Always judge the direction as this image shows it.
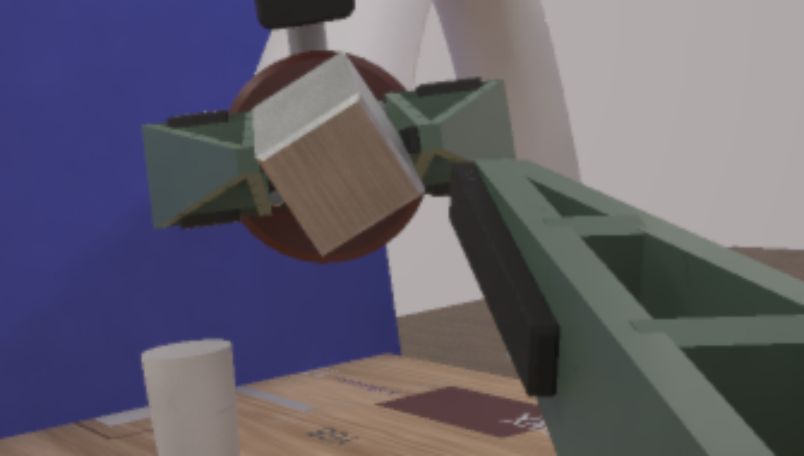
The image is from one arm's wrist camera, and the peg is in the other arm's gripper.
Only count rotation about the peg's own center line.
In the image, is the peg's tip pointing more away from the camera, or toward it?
Toward
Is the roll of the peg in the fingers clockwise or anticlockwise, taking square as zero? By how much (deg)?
26 degrees anticlockwise
